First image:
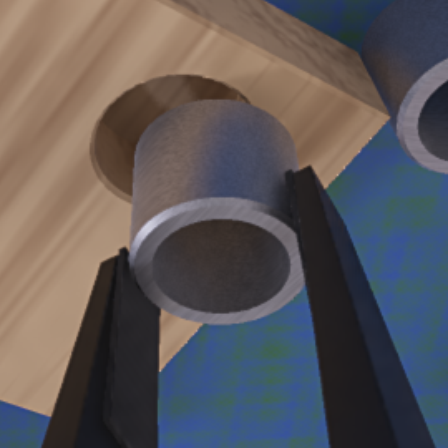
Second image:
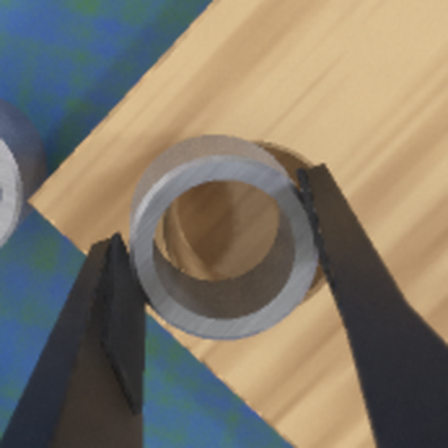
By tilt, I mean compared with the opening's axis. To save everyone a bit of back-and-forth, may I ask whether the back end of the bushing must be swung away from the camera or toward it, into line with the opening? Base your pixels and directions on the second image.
Away

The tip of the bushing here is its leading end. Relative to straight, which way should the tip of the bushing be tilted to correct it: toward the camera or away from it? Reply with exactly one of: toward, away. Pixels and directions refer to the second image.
toward

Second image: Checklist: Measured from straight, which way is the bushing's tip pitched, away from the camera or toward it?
The tip is pitched 4° away from the camera.

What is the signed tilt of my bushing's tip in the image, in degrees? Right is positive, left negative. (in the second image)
-7°

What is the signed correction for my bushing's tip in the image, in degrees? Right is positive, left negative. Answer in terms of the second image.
7°

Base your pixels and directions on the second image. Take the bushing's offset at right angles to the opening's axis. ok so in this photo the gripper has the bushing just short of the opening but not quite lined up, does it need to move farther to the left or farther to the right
farther to the right

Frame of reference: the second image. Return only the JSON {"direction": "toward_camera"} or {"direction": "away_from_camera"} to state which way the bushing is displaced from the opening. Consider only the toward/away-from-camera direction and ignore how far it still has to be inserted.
{"direction": "toward_camera"}
